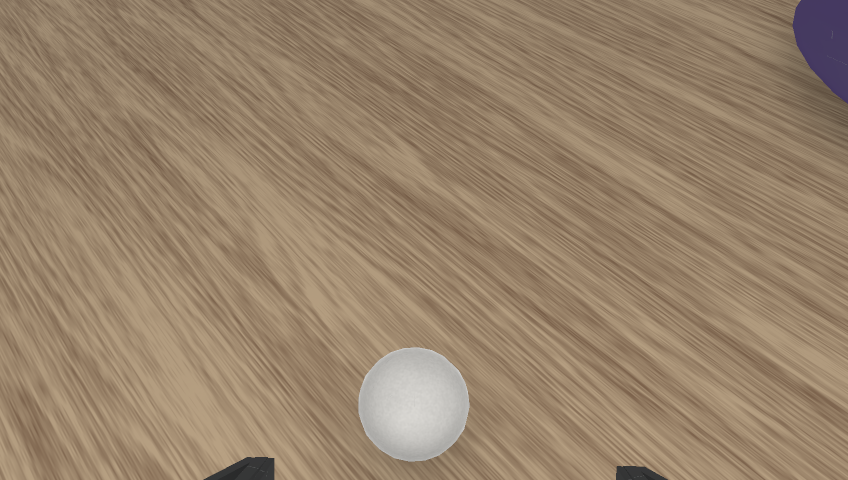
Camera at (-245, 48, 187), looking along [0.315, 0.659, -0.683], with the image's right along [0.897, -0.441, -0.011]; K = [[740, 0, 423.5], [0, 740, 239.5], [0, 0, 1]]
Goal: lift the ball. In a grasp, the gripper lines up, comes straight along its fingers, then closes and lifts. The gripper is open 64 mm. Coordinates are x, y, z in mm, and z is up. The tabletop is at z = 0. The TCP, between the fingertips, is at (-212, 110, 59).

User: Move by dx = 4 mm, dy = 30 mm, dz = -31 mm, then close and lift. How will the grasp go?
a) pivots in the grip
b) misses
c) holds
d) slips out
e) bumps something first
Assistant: b
